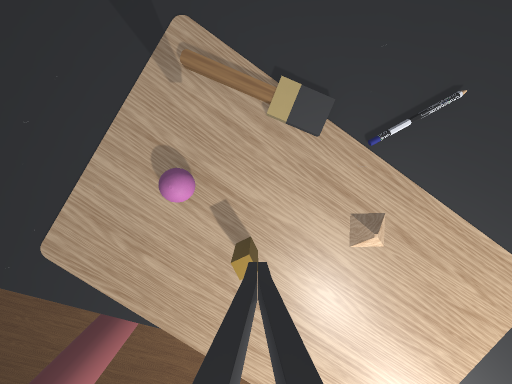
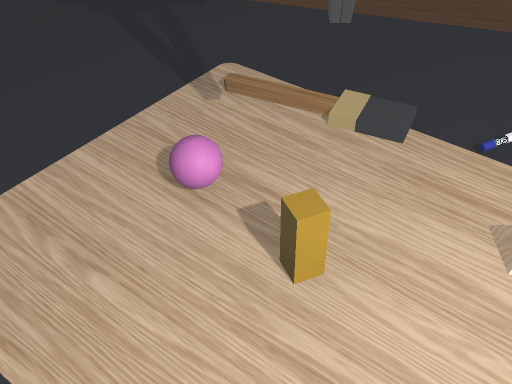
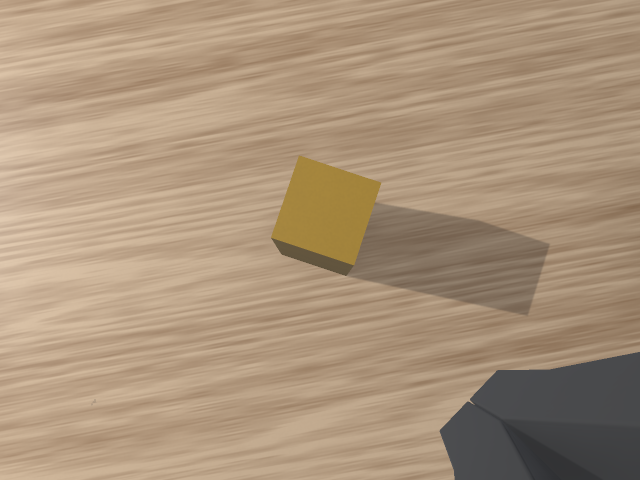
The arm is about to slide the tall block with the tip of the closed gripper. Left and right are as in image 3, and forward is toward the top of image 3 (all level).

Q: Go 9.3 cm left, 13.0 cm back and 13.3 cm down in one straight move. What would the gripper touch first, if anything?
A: Nothing
